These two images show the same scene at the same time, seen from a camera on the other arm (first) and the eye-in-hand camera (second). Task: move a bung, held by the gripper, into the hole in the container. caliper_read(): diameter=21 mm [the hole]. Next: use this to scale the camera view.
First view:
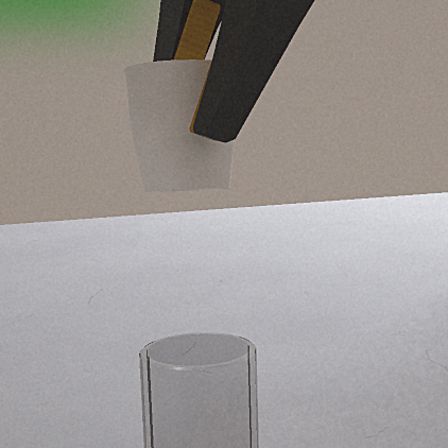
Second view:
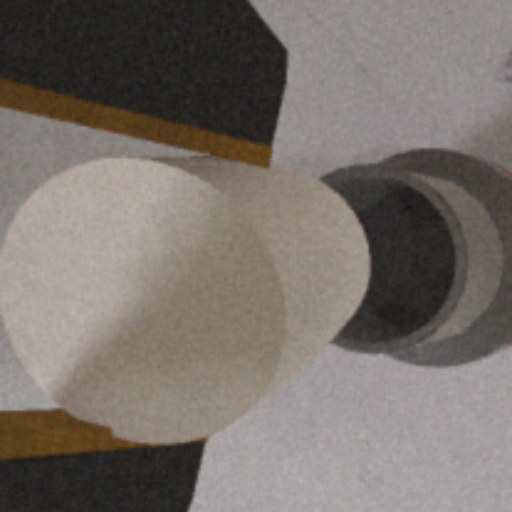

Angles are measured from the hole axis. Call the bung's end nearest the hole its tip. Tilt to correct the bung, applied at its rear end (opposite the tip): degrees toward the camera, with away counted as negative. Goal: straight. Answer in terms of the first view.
9°
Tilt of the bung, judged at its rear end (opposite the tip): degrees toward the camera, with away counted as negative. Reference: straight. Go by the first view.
-9°
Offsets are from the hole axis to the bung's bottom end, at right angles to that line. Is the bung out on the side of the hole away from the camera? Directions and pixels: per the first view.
No
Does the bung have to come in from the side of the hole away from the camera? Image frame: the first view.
No
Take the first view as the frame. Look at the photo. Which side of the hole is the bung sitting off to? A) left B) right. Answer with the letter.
A
